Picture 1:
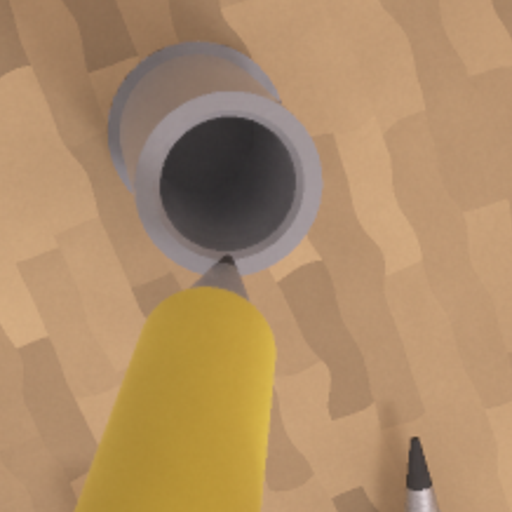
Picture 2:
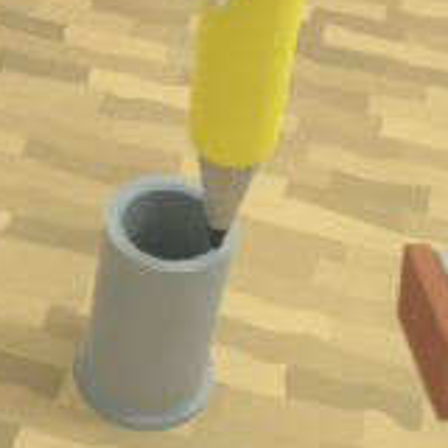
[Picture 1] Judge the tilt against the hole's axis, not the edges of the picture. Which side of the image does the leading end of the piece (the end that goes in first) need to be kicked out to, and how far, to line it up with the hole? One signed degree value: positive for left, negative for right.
10.7°
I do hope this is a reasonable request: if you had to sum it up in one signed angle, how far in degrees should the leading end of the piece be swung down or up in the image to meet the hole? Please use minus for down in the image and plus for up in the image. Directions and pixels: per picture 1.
-2.2°
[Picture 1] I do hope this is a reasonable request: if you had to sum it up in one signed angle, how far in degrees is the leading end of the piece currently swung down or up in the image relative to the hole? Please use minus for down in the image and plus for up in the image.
+2.2°
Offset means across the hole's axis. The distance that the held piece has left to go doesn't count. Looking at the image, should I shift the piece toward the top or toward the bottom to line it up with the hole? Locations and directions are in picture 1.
Shift it toward the top of the image.
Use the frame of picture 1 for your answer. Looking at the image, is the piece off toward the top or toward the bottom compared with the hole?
It's off toward the bottom of the image.
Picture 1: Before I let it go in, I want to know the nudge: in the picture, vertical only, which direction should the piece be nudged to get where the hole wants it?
Up
